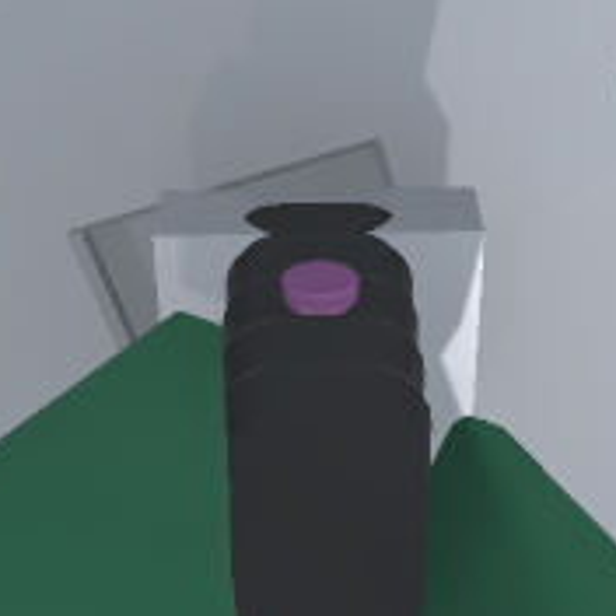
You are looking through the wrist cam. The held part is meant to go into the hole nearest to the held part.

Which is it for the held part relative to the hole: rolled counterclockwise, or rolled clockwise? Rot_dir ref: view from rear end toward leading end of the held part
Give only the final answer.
Clockwise
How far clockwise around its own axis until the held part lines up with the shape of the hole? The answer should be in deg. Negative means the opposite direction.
-17
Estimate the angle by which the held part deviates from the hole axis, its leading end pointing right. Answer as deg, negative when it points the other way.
0
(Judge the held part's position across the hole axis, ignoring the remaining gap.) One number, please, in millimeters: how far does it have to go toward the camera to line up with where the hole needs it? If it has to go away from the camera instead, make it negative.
-3 mm
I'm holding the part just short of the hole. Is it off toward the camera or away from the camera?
It's off toward the camera.
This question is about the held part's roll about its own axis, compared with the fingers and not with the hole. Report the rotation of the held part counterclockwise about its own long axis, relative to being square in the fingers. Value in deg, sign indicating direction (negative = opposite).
+24
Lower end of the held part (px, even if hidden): [318, 319]
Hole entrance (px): [271, 325]
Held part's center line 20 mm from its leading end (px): [321, 449]
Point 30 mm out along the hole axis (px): [265, 526]
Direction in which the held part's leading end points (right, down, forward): [0.00, -0.60, 0.80]
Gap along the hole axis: 5 mm
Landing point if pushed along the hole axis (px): [318, 294]
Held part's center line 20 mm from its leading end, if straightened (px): [321, 449]
